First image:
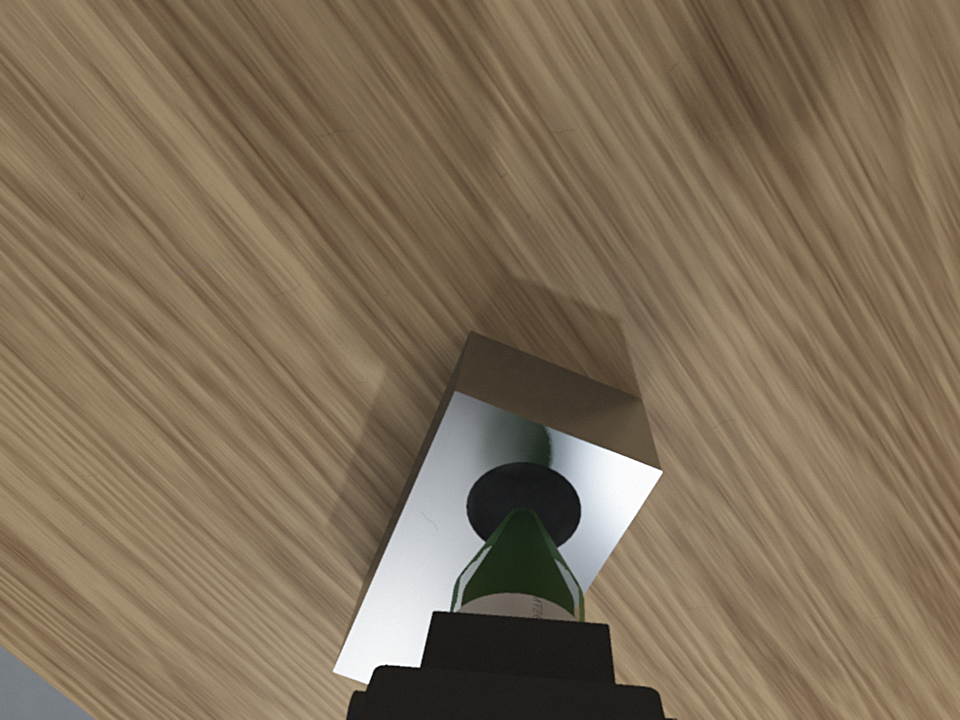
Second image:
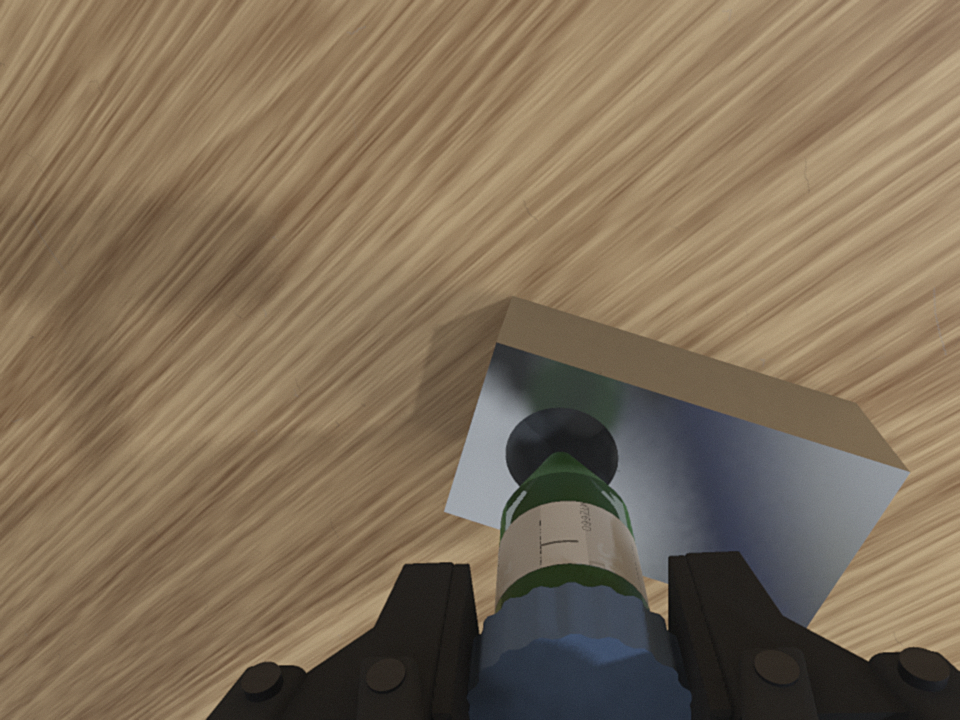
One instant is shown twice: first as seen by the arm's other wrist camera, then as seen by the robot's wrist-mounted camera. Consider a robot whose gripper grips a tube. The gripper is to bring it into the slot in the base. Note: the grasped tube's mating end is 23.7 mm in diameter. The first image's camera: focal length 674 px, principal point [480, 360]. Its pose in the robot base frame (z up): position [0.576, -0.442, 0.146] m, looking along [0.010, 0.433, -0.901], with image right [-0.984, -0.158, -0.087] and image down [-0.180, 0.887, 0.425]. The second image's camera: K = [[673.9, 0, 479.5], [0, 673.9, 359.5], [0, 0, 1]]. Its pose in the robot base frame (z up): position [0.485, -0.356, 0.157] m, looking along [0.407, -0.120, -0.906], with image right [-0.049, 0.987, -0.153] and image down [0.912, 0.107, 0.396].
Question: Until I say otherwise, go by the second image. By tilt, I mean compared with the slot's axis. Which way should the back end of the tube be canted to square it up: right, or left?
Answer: It should be canted left.
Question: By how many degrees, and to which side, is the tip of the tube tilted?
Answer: 5° to the left
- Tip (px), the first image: [523, 517]
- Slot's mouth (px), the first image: [523, 510]
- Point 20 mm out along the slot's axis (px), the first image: [520, 578]
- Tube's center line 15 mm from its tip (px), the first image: [519, 573]
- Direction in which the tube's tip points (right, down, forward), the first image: [0.10, -0.50, 0.86]
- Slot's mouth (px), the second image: [561, 457]
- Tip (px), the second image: [560, 463]
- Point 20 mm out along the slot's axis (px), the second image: [556, 513]
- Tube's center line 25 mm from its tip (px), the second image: [565, 539]
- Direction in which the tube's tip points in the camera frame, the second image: [0.07, -0.40, 0.91]
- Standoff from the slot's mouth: 2.4 mm
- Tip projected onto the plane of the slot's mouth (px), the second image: [561, 457]
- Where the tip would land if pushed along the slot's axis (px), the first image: [523, 510]
